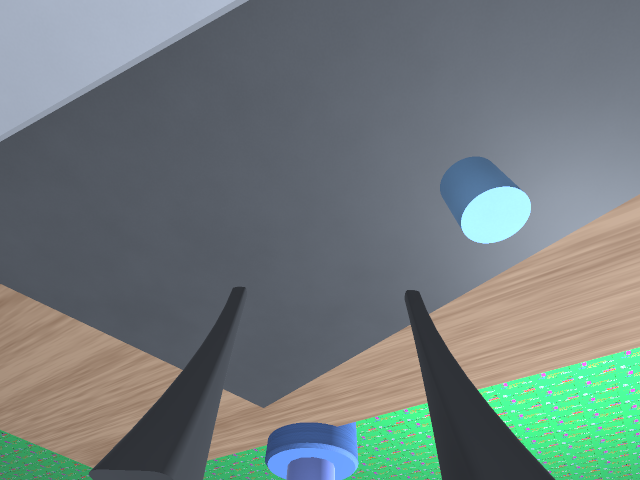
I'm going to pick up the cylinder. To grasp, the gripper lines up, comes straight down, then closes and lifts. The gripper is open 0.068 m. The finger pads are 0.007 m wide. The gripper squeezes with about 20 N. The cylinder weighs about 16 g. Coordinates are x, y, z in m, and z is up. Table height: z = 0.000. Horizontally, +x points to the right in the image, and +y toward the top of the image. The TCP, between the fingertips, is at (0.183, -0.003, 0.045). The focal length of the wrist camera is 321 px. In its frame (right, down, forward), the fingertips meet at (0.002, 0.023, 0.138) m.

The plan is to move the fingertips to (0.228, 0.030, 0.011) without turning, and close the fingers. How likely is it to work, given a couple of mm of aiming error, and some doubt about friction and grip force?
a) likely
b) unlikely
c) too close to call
c
